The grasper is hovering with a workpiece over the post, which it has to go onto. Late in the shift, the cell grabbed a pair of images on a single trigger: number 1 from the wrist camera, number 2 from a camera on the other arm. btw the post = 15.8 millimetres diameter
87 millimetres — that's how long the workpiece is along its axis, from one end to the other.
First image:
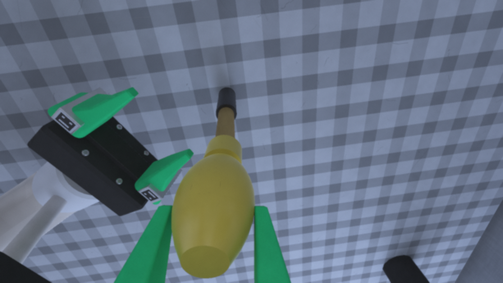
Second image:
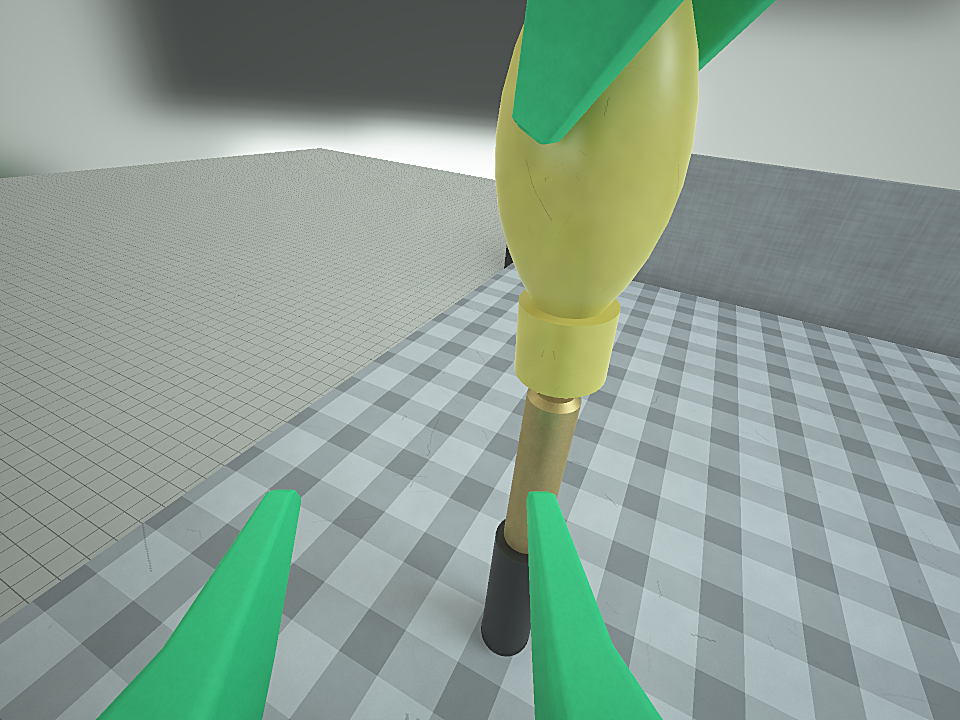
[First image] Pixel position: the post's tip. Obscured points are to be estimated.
(224, 146)
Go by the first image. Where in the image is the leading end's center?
(224, 150)
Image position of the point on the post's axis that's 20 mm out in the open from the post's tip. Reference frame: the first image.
(224, 160)
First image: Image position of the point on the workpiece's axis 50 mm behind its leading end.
(216, 196)
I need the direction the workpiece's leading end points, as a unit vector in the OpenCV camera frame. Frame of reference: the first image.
[-0.03, -0.43, 0.90]
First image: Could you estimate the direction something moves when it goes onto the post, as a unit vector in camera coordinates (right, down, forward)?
[-0.09, -0.47, 0.88]
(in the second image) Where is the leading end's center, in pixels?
(559, 370)
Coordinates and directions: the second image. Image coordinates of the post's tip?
(555, 390)
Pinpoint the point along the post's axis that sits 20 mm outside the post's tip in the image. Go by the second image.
(568, 328)
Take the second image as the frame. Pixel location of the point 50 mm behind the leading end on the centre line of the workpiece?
(585, 177)
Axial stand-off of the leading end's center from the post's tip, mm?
7 mm
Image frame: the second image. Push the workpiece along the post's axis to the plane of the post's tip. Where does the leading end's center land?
(555, 390)
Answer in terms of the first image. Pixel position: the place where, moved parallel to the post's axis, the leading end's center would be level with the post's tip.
(224, 146)
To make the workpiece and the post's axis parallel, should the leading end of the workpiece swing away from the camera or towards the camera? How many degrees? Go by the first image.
towards, 2 deg
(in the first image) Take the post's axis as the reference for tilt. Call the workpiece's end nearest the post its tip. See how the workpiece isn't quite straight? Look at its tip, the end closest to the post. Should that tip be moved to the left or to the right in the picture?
Left
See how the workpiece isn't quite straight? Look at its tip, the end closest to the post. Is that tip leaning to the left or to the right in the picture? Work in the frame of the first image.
Right
